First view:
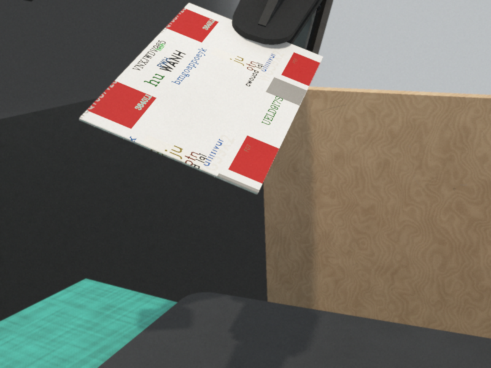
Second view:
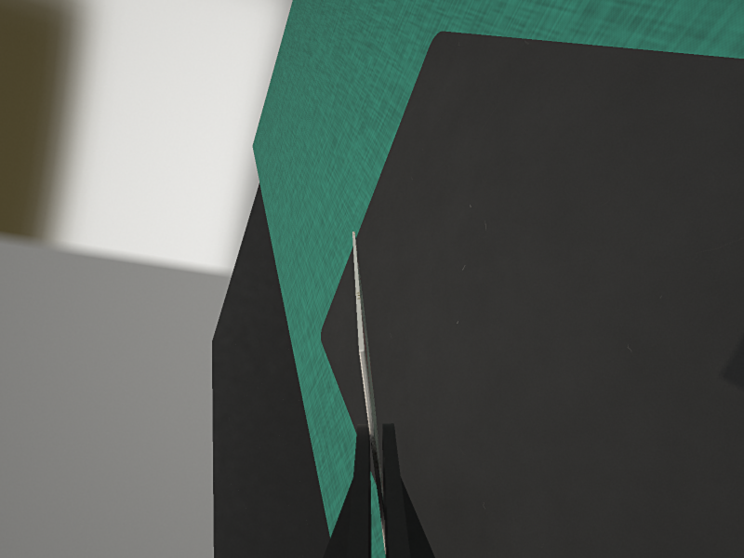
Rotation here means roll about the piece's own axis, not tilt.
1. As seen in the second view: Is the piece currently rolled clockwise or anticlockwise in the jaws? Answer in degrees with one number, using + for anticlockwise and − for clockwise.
+5
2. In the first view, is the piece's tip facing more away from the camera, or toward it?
Toward
